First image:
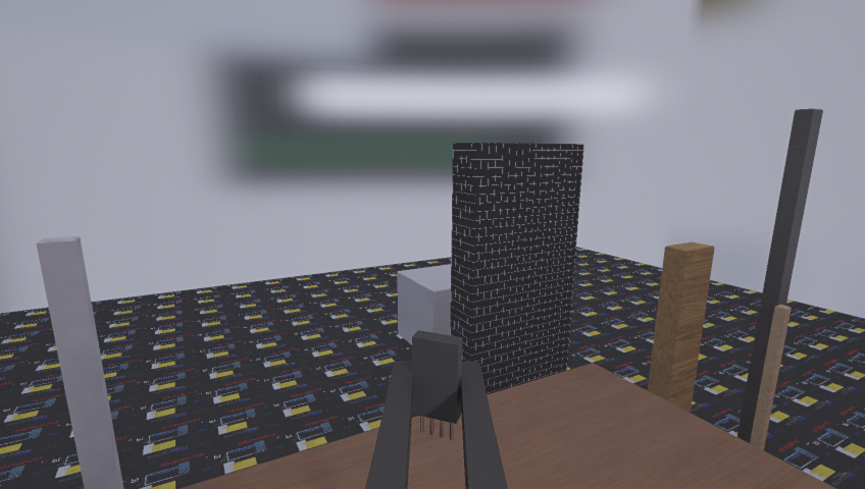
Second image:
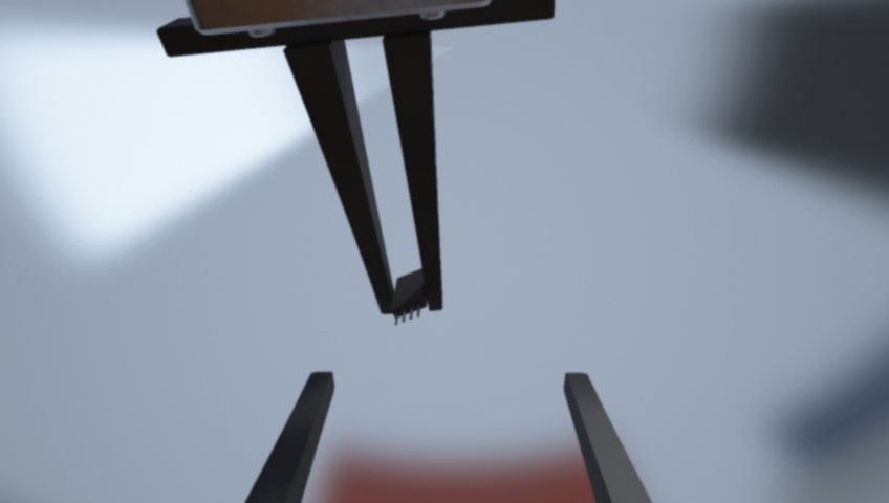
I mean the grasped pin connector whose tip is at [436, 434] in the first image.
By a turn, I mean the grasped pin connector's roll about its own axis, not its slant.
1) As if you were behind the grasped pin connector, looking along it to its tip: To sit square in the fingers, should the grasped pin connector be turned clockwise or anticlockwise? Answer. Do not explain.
Anticlockwise
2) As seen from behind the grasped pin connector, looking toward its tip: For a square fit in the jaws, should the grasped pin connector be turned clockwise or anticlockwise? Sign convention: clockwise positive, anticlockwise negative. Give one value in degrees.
-19
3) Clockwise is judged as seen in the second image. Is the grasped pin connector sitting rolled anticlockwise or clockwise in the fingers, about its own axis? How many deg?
Anticlockwise, 19°
